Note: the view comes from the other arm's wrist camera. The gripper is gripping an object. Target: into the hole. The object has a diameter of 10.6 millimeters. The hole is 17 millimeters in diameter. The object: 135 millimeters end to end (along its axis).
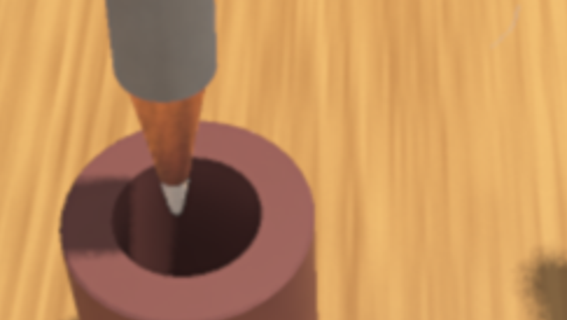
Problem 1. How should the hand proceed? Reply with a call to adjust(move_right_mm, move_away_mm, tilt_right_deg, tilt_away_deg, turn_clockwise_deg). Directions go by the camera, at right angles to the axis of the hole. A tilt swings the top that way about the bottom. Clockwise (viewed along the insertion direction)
adjust(1.1, -0.9, -2, -1, 0)
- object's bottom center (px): (176, 209)
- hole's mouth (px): (186, 215)
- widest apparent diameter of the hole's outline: 151 px
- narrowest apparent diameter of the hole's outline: 120 px
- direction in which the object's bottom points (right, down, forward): [-0.01, 0.65, 0.76]
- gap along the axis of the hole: 0 mm
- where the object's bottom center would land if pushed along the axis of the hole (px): (176, 210)
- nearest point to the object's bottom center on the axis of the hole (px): (186, 214)
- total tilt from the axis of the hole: 3°
